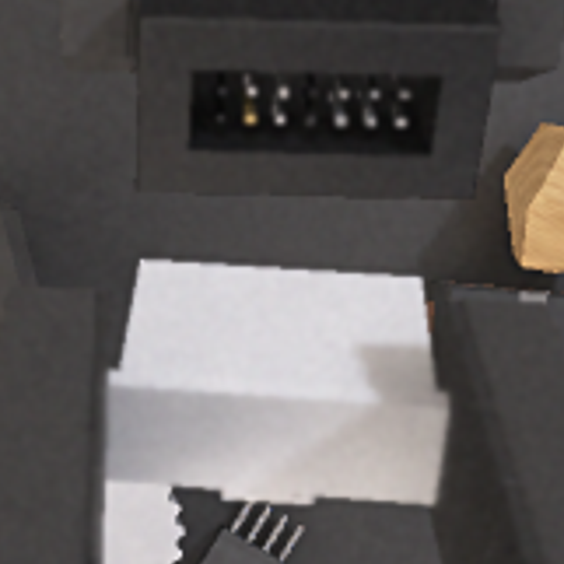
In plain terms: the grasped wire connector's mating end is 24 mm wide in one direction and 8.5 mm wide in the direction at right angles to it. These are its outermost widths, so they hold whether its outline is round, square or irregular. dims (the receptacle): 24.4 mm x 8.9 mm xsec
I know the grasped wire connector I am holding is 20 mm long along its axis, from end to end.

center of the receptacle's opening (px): [313, 113]
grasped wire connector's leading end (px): [277, 309]
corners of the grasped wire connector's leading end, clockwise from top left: [141, 258], [421, 276], [409, 359], [139, 341]
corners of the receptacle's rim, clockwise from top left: [191, 69], [443, 75], [431, 156], [187, 150]
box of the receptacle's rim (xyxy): [187, 69, 443, 156]
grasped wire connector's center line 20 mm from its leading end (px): [272, 443]
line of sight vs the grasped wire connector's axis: 31°
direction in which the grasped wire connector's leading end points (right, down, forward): [0.09, -0.51, 0.86]
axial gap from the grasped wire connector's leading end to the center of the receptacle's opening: 24.6 mm
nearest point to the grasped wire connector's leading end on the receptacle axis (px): [340, 245]
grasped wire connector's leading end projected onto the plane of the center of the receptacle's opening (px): [259, 172]

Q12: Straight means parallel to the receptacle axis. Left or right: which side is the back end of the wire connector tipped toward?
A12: Left

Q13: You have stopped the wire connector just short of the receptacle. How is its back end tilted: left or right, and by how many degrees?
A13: Left, 5°

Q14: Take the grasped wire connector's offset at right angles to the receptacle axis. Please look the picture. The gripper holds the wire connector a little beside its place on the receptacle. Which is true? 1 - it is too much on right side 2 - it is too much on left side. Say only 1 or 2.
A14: 2

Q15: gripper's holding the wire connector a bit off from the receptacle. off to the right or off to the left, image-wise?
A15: to the left

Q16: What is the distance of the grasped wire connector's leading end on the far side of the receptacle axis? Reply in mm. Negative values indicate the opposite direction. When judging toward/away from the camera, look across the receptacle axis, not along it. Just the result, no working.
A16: 5.5

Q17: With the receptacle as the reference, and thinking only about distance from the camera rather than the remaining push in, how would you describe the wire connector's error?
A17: Further from the camera than the target

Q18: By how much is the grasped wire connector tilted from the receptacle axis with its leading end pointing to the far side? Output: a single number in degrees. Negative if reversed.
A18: 4

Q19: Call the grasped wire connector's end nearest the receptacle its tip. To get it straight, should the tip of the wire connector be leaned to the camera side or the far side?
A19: Lean it 4° to the camera side.
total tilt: 6°
